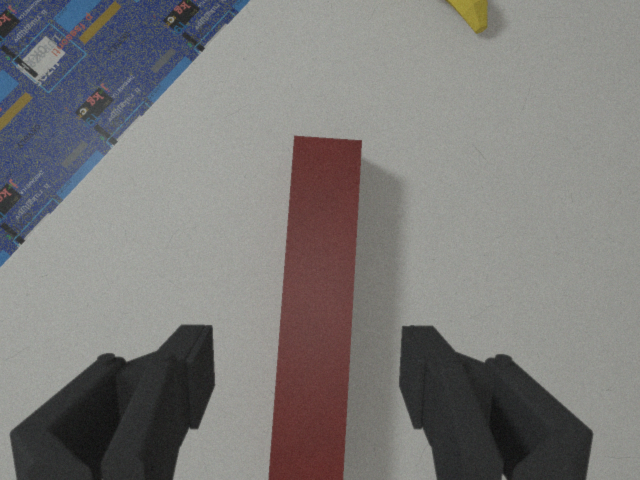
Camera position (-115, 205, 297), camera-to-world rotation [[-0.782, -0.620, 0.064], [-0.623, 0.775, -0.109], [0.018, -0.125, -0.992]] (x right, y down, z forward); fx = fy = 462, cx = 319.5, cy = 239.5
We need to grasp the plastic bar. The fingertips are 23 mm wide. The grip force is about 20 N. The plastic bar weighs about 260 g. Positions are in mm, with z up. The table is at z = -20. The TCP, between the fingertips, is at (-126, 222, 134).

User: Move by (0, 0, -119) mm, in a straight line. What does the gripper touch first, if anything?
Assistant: Nothing

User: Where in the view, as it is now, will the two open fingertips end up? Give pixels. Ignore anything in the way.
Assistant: (255, 330) and (362, 331)
